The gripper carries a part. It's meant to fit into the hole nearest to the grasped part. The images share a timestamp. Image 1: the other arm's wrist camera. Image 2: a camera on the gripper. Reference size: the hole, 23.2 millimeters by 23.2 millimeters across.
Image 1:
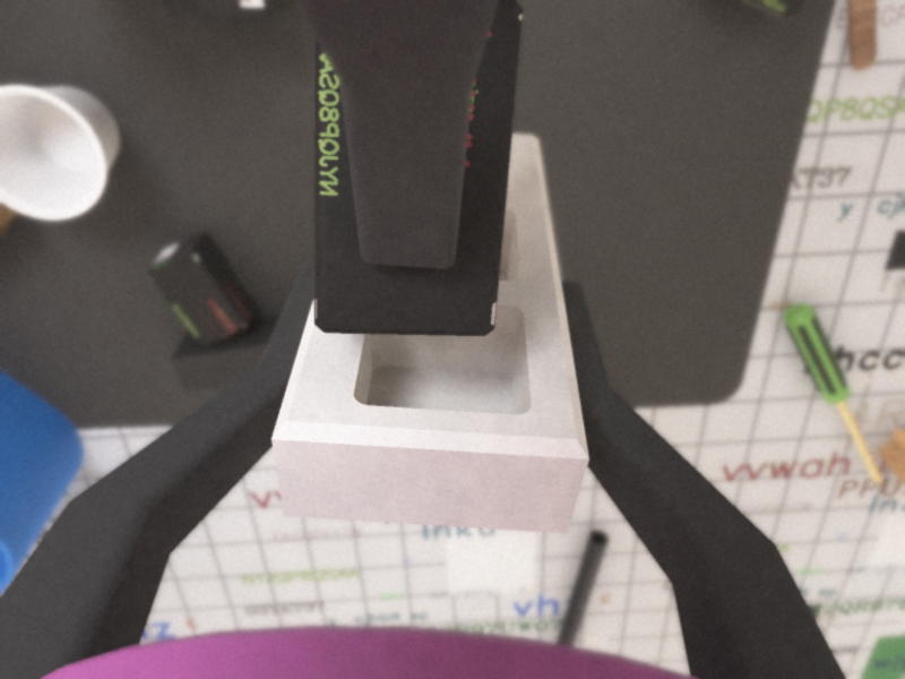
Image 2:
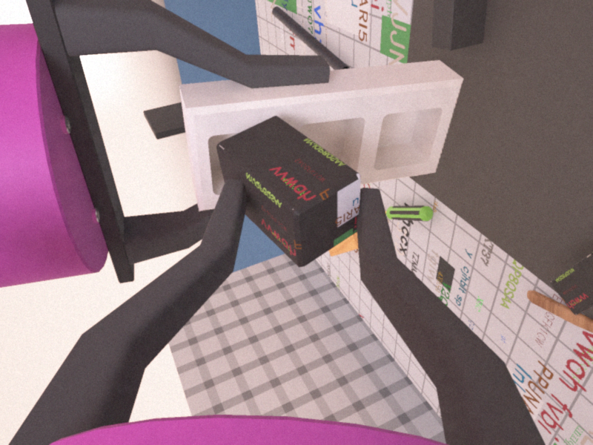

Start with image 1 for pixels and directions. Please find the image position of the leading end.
(401, 309)
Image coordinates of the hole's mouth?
(445, 350)
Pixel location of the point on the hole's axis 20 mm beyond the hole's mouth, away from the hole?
(454, 227)
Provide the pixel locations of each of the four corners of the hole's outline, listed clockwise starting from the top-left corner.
(372, 296), (523, 306), (532, 416), (351, 404)
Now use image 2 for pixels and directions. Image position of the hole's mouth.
(245, 162)
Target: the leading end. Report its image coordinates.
(251, 157)
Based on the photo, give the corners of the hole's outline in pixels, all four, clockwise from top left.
(207, 136), (280, 127), (279, 185), (213, 195)
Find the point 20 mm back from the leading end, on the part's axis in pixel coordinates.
(289, 189)
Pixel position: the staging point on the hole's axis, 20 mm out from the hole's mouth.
(260, 199)
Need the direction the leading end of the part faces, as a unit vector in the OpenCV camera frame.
[-0.61, -0.54, 0.58]
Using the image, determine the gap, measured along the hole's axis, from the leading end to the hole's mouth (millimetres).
6.4
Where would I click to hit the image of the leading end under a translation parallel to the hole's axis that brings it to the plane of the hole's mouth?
(246, 146)
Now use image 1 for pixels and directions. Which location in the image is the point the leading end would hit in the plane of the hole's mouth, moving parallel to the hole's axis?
(400, 345)
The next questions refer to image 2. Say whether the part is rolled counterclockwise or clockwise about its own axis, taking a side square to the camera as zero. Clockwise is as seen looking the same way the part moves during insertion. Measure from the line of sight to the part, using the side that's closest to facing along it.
clockwise
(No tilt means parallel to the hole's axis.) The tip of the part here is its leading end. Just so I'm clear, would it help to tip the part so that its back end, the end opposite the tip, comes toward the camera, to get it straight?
Yes
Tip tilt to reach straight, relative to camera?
6° away from the camera.
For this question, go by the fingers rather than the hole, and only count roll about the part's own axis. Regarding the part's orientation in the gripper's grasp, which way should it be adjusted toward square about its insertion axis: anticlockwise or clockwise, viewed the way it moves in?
Clockwise
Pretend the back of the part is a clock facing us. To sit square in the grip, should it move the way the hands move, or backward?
It should move the way the hands move, 8°.
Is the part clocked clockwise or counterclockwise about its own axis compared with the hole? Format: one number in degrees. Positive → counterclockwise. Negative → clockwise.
7
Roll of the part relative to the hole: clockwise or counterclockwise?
counterclockwise
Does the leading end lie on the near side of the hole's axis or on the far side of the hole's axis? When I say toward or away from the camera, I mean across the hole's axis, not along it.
near side
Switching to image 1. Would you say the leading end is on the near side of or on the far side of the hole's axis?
far side
